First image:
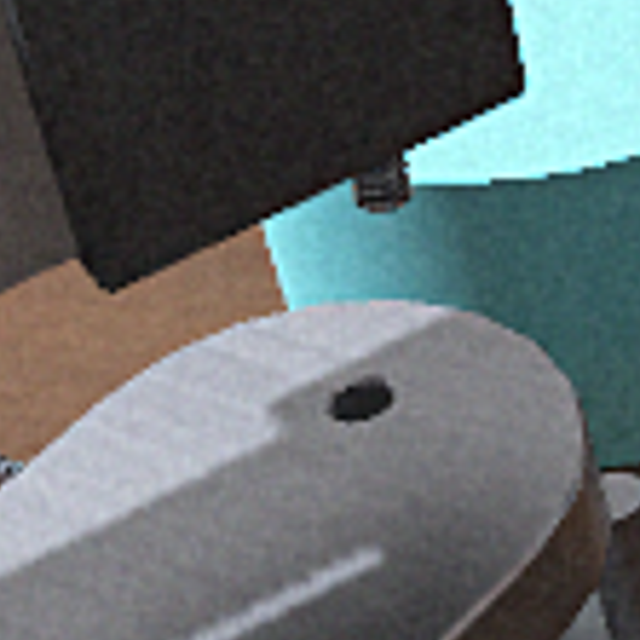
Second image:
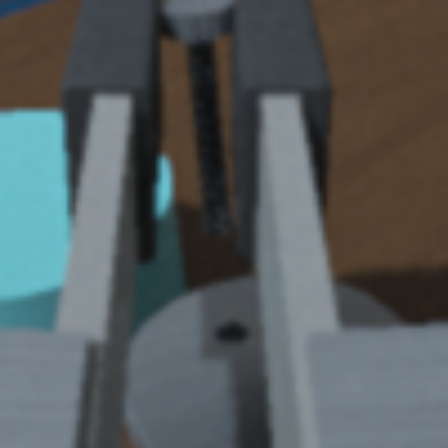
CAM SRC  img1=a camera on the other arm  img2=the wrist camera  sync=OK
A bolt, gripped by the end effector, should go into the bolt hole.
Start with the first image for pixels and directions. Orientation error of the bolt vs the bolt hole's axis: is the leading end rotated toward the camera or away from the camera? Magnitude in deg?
Hard to tell from this view: probably between 7° toward and 21° away. I'd look again from closer, or from another side.
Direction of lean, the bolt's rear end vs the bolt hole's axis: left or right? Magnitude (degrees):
Unclear from this view: probably between 8° left and 21° right. I'd look again from closer, or from another side.
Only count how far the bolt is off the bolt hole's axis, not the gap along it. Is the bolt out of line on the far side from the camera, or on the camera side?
On the far side from the camera, 2 mm.
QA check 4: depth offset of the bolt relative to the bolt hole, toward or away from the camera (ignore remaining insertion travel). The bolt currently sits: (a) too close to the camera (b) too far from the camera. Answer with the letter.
b
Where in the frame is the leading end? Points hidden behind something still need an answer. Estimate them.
(383, 199)
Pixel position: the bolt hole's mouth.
(360, 398)
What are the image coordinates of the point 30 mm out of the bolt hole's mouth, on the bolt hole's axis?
(248, 24)
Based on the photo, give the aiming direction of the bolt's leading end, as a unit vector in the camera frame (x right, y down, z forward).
[0.09, 0.88, 0.46]
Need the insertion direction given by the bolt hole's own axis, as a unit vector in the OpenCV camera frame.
[0.19, 0.84, 0.51]
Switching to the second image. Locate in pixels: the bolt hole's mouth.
(232, 331)
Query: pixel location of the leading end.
(218, 229)
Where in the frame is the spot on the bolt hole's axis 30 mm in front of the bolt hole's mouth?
(213, 146)
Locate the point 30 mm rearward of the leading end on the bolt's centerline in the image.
(197, 17)
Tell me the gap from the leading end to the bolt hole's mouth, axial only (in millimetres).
13 mm
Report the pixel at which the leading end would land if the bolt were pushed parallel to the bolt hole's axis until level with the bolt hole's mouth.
(226, 305)
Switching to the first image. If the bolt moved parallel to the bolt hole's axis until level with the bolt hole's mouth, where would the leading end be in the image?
(428, 358)
